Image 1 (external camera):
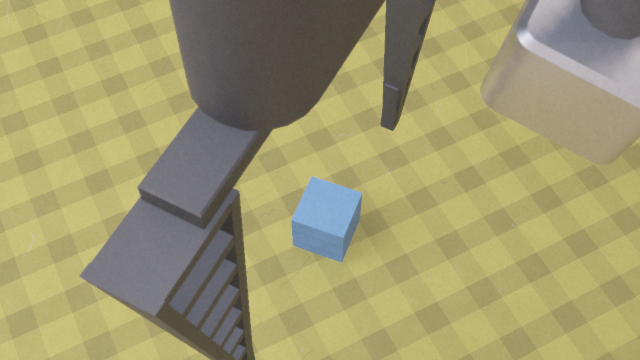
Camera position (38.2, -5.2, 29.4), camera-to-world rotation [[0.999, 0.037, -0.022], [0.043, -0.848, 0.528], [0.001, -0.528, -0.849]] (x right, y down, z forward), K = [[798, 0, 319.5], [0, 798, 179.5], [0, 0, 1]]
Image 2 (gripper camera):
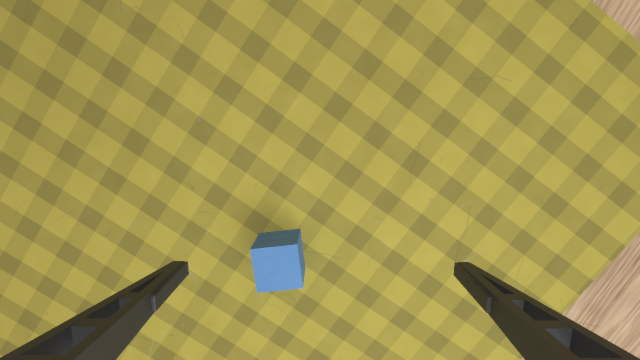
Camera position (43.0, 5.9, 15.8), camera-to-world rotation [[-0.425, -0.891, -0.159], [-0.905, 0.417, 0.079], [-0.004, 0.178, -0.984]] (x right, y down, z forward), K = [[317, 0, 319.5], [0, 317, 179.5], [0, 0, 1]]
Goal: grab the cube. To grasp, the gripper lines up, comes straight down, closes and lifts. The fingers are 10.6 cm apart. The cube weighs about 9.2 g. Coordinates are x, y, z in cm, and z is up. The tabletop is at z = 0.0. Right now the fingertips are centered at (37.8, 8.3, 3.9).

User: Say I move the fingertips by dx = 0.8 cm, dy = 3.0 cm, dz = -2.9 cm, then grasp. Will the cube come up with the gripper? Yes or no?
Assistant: Yes
